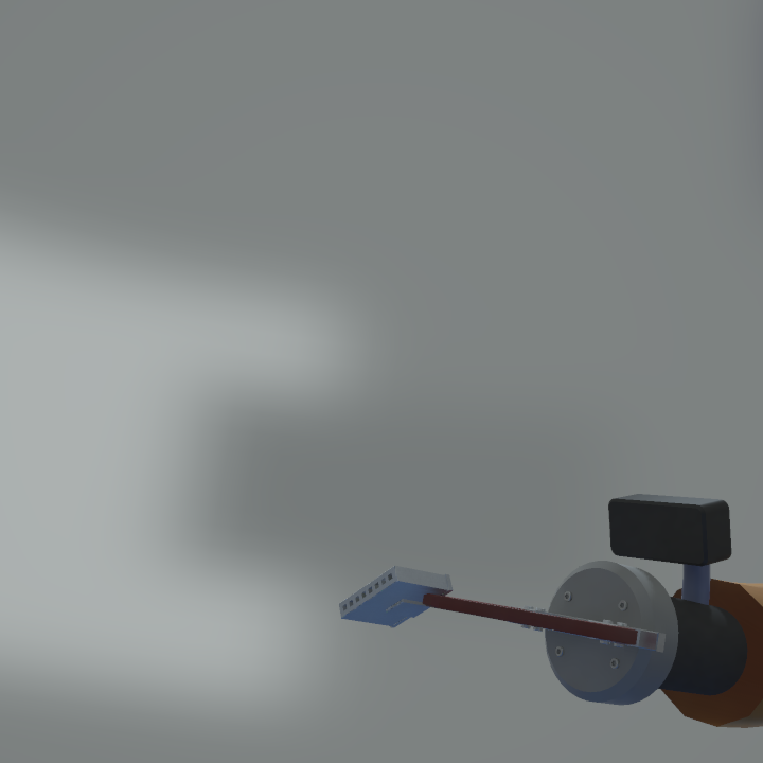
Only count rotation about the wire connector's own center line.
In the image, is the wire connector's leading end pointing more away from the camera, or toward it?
Toward
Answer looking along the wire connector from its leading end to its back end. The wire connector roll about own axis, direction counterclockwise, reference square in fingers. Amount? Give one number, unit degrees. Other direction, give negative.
31.7
